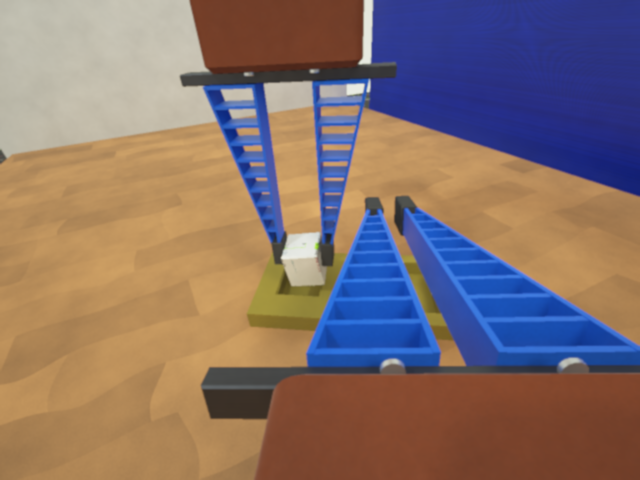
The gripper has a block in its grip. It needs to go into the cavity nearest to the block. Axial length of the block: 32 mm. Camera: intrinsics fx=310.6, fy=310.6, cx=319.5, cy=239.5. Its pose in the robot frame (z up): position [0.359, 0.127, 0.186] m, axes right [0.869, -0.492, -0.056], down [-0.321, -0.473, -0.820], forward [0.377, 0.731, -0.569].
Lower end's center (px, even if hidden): (310, 273)
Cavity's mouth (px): (301, 279)
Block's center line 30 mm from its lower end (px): (301, 246)
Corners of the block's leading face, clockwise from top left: (298, 263), (326, 261), (323, 284), (293, 285)
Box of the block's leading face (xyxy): [293, 261, 326, 285]
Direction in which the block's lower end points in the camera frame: [0.19, 0.73, 0.65]
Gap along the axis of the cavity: 9.3 mm
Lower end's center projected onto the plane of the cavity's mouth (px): (311, 282)
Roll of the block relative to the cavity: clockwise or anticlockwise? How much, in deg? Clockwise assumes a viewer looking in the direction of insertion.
0 degrees
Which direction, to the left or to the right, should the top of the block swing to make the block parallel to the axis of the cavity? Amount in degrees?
Right, 9 degrees
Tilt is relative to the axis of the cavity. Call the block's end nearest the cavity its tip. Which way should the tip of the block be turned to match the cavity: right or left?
Left
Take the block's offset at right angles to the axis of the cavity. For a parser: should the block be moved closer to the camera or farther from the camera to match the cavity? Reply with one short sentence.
It should be moved farther from the camera.
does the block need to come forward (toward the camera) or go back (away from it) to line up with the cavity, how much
back, 4.2 mm
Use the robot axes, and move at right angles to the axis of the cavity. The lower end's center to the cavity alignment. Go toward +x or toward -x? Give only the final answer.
-x
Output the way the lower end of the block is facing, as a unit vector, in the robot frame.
[0.18, 0.04, -0.98]
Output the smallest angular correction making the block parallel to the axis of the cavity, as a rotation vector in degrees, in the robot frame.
[-2, 10, 0]
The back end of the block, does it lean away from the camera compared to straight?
No
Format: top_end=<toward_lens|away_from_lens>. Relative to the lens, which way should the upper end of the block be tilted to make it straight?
top_end=away_from_lens
